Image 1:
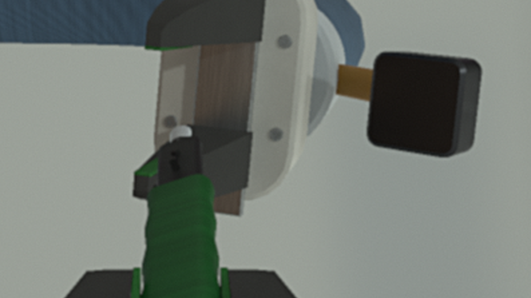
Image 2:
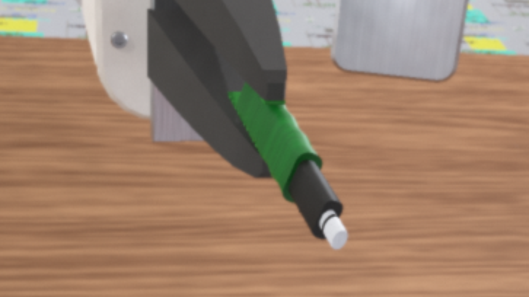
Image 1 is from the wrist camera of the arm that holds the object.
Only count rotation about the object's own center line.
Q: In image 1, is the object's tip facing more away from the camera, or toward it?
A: Away
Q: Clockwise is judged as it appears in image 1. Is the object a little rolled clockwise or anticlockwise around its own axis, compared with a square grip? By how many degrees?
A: 20° anticlockwise
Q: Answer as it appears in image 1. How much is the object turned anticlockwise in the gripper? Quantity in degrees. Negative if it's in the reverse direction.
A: 20
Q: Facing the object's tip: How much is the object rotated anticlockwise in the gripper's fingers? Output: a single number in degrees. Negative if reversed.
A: -20
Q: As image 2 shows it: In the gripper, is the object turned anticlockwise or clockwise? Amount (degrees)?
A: 20° clockwise
